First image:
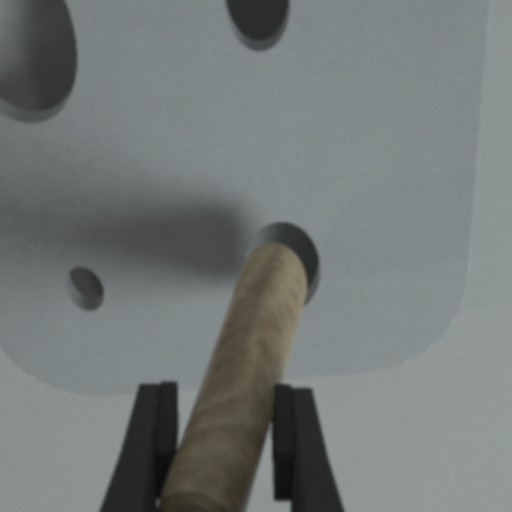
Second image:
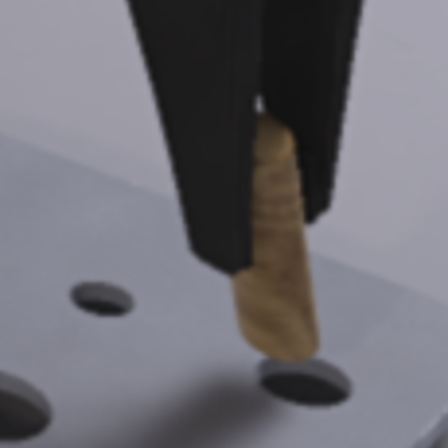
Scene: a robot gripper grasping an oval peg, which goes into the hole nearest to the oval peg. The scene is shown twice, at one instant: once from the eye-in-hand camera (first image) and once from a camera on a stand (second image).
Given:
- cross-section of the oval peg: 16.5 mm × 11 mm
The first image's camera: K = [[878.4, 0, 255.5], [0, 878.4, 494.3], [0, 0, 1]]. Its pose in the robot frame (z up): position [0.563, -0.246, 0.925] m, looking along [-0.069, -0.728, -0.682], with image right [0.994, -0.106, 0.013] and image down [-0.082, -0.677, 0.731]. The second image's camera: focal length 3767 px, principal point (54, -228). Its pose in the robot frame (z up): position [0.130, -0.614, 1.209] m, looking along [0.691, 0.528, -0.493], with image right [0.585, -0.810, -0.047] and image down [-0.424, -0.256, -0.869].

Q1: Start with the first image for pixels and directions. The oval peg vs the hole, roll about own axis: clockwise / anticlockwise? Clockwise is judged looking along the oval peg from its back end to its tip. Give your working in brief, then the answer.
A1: Across its tip, its midline runs from (248, 277) to (300, 285)
Matched to the hole, that would run from (248, 280) to (300, 282)
So it's rolled about 8° clockwise
=> Clockwise

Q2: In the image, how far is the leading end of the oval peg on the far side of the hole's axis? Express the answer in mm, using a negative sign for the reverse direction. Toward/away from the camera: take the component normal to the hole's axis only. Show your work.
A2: The first image: tip at (274, 281), hole at (283, 269)
The second image: tip at (279, 335), hole at (303, 380)
Let g be the gap along the axis, d the offset away from the first image's camera, and s the offset to the right in the first image
s ≈ -1.6 mm
In the first image it looks 1.8 mm out along the axis: 0.54 g + 0.84 d + 0.01 s = 1.8
In the second image it looks 7.8 mm out along the axis: 0.78 g - 0.36 d + 0.51 s = 7.8
Solving: g = 9.3 mm, d = -3.8 mm
=> -3.8

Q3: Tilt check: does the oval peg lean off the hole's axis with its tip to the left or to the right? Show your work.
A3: Tip at (274, 281)
30 mm back along its center line: (233, 411)
If it were straight, that would be at (280, 402)
The difference has a component of 47.4 px to the left
At about 7.06 px/mm, that's 47.4 / 7.06 = 6.7 mm
Its back end leans asin(6.7 / 30) = 13° that way, so its tip points to the right
=> Right

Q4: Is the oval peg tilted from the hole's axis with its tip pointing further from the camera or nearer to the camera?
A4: Nearer
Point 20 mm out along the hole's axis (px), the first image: (287, 340)
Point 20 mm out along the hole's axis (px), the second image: (301, 288)
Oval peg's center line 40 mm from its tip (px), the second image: (256, 182)
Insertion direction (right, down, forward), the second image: [0.05, 0.87, 0.49]
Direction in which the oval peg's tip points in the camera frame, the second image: [0.13, 0.73, 0.66]
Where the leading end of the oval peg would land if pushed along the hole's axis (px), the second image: (280, 376)
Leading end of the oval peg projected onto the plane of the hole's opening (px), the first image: (273, 251)

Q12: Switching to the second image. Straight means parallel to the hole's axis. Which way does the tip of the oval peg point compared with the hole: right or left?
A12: Right

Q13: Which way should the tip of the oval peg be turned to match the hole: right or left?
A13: Left
